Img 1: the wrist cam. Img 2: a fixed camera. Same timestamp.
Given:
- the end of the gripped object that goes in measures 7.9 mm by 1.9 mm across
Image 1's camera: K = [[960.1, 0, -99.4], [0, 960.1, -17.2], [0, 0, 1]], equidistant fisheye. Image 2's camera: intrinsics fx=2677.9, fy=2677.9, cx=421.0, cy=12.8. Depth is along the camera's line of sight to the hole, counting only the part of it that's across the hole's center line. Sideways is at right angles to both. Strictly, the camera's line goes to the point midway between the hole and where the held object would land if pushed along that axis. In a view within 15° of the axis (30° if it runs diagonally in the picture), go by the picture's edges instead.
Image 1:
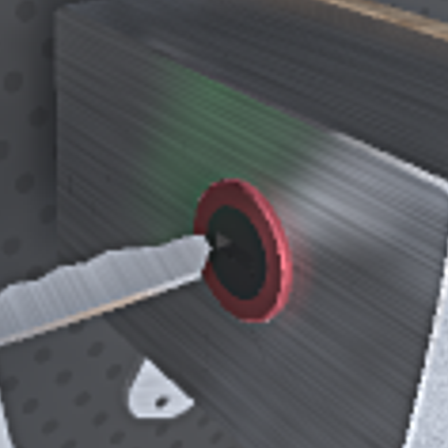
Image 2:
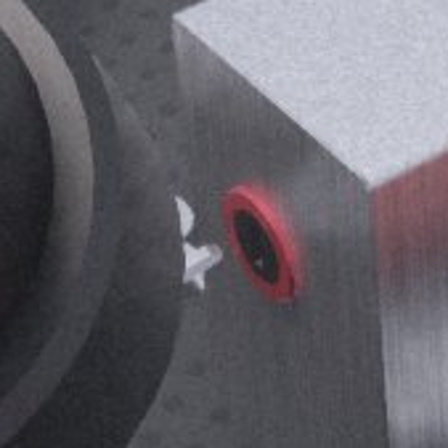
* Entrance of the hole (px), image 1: x=235, y=253
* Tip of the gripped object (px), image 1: x=204, y=245
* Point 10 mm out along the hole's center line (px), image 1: x=177, y=273
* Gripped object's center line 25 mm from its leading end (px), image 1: x=37, y=301
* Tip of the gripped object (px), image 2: x=219, y=251
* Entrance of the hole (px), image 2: x=256, y=246
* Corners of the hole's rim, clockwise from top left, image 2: x=250, y=223, x=259, y=231, x=263, y=269, x=254, y=261
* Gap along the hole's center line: 5.5 mm
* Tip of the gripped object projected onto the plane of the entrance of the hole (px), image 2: x=246, y=237
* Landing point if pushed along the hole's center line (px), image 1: x=236, y=234
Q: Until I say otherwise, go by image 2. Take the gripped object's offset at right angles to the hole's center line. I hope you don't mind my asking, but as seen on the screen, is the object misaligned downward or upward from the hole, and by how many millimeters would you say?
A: Upward, 2.1 mm
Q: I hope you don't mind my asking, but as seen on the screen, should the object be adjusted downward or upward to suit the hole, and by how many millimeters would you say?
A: Downward, 2.1 mm
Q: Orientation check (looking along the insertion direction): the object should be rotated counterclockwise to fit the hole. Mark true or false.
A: True
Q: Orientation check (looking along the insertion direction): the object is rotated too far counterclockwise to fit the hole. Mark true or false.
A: False
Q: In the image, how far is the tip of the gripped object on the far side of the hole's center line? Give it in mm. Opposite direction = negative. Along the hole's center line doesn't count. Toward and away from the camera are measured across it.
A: 2.2
